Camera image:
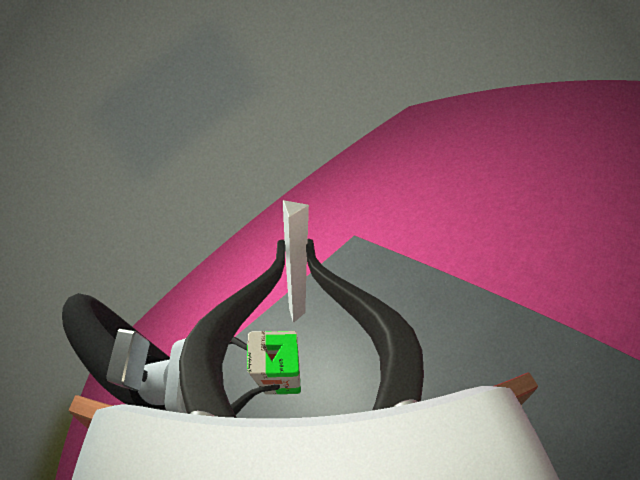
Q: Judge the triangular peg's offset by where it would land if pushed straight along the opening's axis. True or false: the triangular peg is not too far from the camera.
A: False

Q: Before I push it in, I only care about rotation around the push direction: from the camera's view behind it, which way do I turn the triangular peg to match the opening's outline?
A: Counterclockwise

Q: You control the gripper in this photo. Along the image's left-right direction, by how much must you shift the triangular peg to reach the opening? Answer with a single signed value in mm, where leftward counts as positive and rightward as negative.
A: +19.8 mm

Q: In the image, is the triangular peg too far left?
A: No
